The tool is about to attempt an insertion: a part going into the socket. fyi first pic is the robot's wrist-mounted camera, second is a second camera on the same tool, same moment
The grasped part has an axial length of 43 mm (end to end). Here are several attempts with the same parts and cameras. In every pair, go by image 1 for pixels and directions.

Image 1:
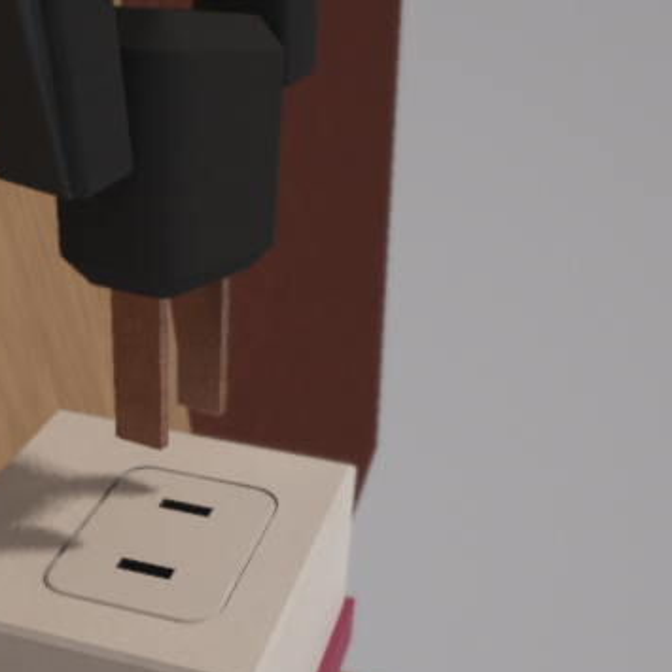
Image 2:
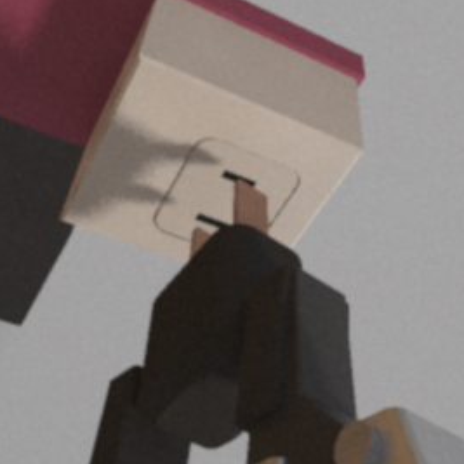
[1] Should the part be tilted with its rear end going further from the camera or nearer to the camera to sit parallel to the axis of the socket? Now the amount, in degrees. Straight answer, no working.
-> Nearer, 8°
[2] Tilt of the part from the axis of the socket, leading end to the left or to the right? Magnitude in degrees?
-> Left, 3°
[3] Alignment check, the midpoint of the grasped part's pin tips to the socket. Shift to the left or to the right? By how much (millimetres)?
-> Left, 1.6 mm
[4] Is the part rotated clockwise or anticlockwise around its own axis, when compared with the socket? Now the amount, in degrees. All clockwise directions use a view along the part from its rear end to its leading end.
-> Clockwise, 11°
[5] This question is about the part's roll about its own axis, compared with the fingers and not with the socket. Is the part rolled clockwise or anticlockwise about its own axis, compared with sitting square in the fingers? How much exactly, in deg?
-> Anticlockwise, 4°
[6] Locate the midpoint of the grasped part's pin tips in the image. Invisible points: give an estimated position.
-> (172, 425)
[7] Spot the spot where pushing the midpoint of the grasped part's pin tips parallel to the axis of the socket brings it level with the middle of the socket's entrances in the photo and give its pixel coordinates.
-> (177, 501)
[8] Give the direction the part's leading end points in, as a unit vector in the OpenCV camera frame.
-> [-0.06, 0.85, 0.53]
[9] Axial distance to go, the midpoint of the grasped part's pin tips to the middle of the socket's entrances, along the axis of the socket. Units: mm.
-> 11.2 mm

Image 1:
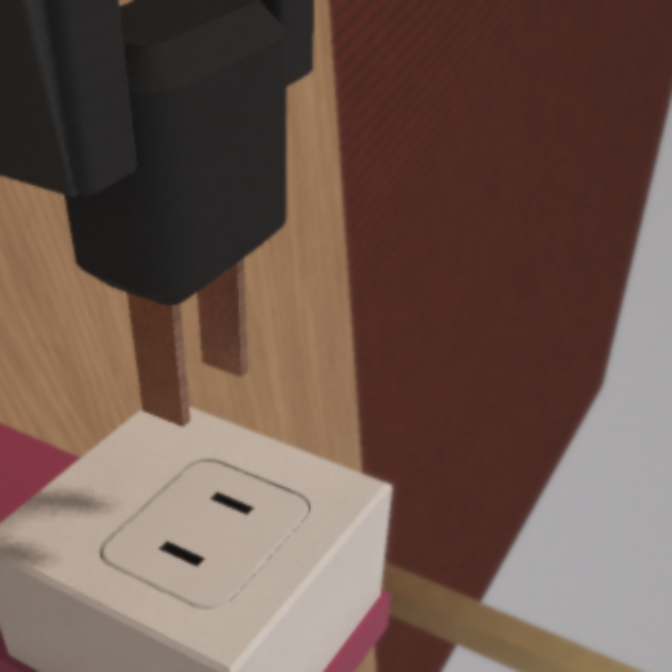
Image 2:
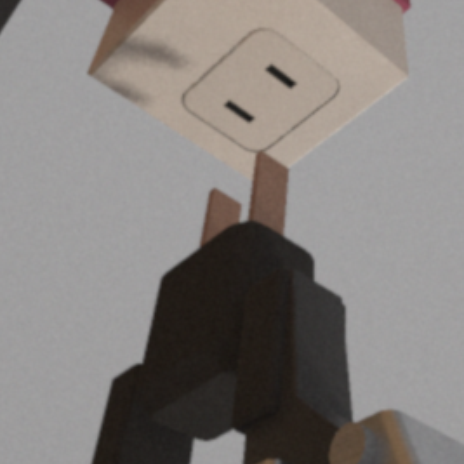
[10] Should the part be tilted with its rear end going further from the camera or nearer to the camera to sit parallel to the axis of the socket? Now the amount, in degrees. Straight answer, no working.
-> 0°
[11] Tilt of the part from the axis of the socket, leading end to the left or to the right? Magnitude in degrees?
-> 0°
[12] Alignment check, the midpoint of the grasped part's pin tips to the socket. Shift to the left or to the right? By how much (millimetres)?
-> 0.0 mm
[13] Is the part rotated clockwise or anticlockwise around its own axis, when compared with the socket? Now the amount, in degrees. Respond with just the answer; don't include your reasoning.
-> 0°
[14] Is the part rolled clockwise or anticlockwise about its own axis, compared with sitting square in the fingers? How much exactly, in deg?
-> 0°
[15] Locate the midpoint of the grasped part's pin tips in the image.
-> (196, 393)
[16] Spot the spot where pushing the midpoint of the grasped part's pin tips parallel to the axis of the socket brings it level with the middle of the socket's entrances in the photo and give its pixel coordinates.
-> (207, 527)
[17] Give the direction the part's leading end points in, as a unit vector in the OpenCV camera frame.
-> [0.00, 0.70, 0.71]
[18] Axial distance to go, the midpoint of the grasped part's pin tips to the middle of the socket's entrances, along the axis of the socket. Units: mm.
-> 23.6 mm

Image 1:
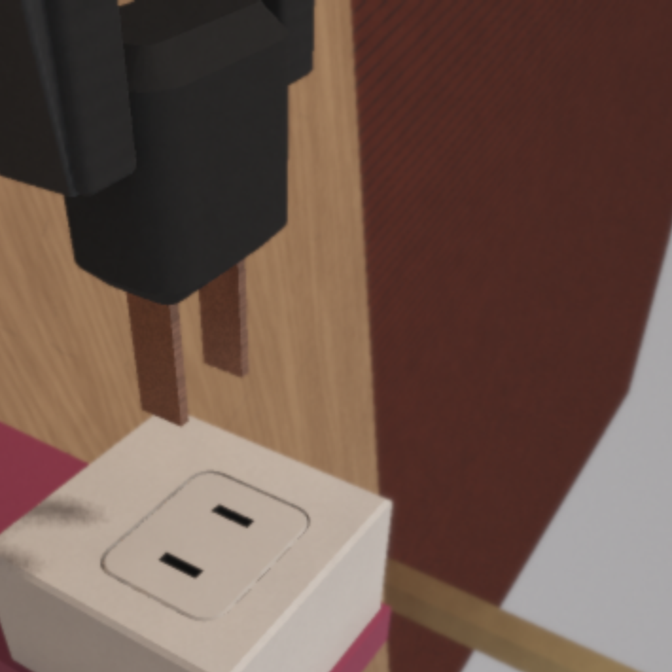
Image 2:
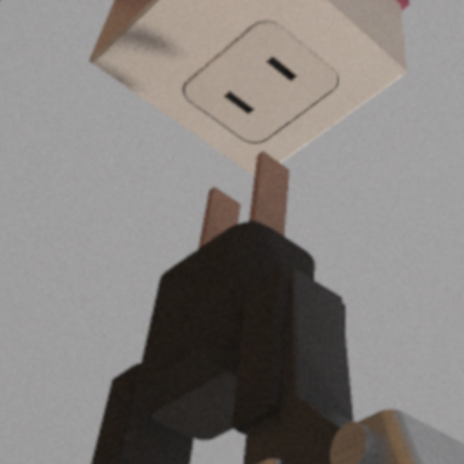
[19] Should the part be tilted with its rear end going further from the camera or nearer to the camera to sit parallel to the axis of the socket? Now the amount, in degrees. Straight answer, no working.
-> 0°
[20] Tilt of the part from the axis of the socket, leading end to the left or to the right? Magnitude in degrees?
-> 0°
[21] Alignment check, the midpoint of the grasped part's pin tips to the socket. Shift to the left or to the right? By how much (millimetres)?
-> Left, 0.1 mm
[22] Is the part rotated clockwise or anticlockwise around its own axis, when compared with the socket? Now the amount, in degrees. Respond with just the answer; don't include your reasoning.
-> 0°
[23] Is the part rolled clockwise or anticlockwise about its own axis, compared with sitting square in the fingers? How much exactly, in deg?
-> Clockwise, 2°
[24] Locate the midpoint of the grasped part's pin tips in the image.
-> (196, 393)
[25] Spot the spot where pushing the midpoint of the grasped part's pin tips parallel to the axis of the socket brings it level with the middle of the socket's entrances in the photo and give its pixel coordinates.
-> (208, 540)
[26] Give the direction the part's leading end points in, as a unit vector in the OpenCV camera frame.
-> [0.00, 0.70, 0.71]
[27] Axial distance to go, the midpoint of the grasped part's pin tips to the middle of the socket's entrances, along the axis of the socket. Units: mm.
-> 26.1 mm

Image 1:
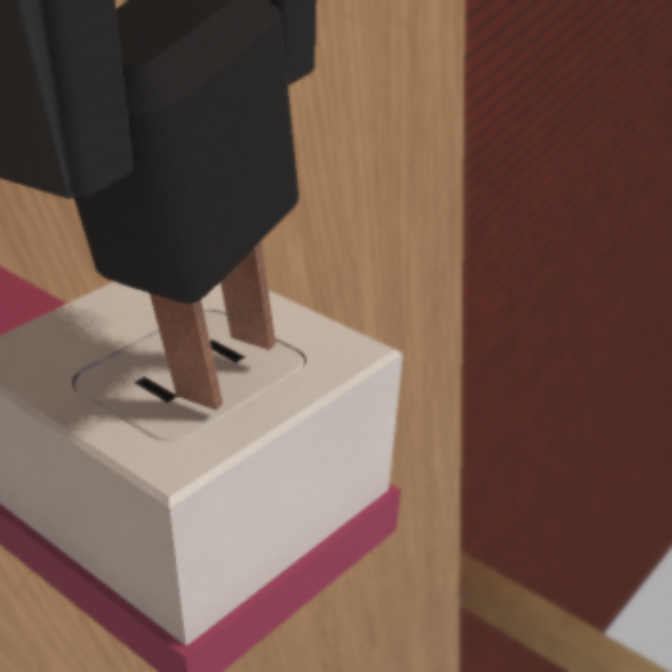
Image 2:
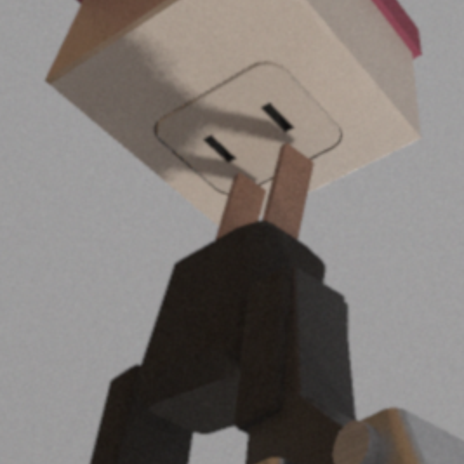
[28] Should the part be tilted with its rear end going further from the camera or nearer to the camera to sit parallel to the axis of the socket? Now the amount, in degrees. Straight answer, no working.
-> Further, 6°
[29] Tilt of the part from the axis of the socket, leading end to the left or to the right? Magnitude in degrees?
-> Right, 7°
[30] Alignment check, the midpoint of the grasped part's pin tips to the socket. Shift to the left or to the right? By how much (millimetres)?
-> Left, 4.9 mm
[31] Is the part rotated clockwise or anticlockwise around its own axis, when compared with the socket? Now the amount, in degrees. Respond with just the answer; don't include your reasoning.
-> Anticlockwise, 11°
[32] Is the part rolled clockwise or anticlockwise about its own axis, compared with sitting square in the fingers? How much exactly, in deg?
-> 0°
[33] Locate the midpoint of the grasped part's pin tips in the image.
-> (227, 371)
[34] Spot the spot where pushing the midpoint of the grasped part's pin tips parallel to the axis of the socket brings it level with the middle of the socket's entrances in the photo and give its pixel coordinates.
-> (228, 388)
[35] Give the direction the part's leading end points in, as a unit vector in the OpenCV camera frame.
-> [0.11, 0.61, 0.79]
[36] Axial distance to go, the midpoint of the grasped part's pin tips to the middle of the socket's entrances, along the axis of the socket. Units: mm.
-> 2.6 mm

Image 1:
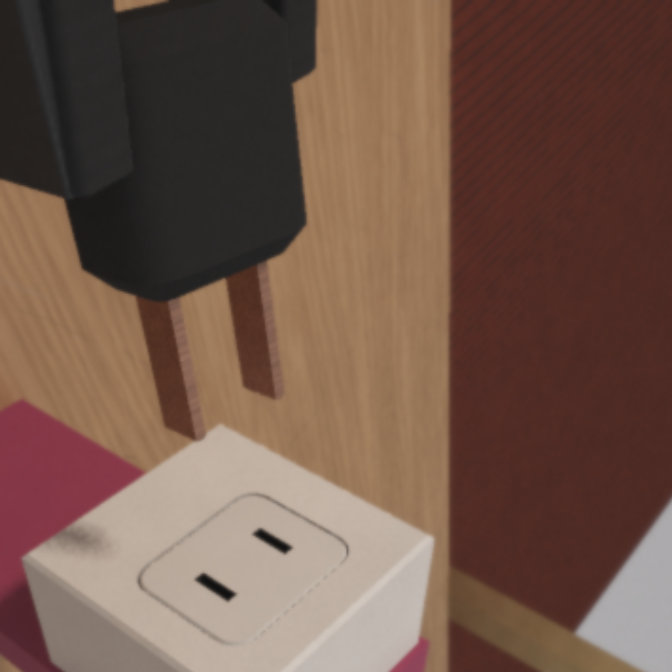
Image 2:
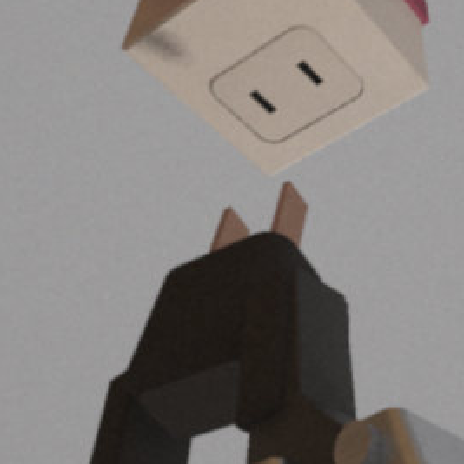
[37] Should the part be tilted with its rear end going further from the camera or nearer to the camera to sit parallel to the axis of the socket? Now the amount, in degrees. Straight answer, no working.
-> Nearer, 10°
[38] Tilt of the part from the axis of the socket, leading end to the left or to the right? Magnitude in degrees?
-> Right, 6°
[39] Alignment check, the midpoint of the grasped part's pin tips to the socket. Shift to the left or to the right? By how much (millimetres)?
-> Right, 1.5 mm
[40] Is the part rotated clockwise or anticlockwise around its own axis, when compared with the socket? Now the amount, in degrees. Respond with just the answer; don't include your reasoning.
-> Clockwise, 6°
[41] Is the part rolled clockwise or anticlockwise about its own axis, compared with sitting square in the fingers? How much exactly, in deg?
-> Clockwise, 14°
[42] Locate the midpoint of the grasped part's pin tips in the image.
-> (225, 413)
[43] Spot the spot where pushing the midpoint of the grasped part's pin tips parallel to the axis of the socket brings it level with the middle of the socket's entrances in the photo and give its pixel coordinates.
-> (235, 581)
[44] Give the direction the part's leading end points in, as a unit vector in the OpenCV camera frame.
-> [0.12, 0.80, 0.59]
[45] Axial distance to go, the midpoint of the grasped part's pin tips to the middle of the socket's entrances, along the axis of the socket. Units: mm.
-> 30.1 mm
